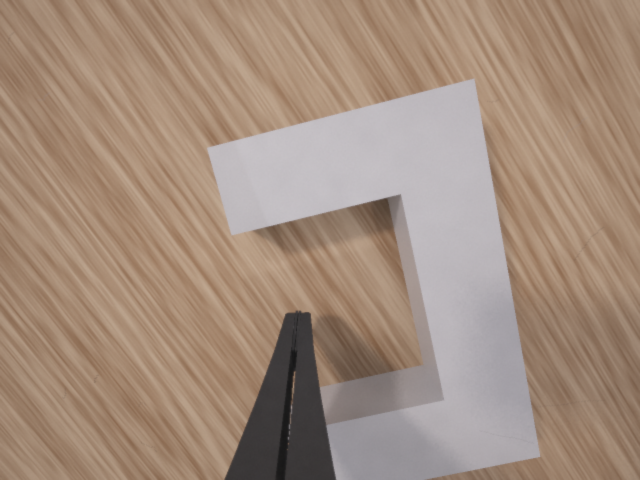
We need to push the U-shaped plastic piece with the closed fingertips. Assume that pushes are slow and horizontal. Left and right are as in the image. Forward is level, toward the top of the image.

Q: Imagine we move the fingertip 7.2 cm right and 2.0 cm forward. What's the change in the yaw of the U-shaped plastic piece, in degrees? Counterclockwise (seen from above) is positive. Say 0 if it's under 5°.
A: 0

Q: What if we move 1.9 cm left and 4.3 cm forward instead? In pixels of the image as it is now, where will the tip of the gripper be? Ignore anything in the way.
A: (239, 194)
